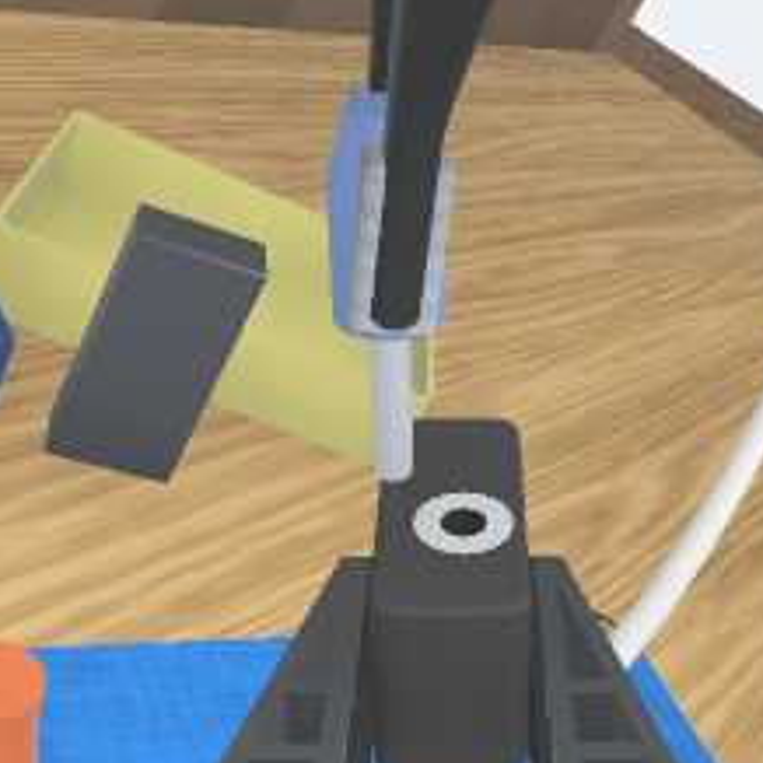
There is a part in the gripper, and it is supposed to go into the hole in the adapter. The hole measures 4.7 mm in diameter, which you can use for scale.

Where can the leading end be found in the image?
(394, 474)
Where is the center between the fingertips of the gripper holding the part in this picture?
(381, 275)
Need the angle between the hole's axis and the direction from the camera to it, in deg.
53.5°
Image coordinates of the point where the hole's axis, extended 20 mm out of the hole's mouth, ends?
(463, 344)
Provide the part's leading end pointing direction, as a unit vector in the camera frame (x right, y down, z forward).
[0.00, 0.92, 0.40]
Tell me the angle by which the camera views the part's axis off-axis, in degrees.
55.6°
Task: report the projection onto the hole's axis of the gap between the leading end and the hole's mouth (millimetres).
3.6 mm
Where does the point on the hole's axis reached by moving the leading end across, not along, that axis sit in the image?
(463, 492)
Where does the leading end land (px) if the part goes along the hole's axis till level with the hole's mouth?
(394, 503)
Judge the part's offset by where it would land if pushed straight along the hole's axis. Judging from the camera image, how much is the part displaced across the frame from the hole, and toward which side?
6.9 mm toward the left
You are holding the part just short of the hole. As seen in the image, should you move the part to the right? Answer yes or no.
Yes
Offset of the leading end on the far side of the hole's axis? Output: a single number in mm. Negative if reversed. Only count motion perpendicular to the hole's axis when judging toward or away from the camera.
+3.3
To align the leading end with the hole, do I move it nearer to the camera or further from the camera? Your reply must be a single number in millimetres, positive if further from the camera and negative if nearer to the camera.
-3.3
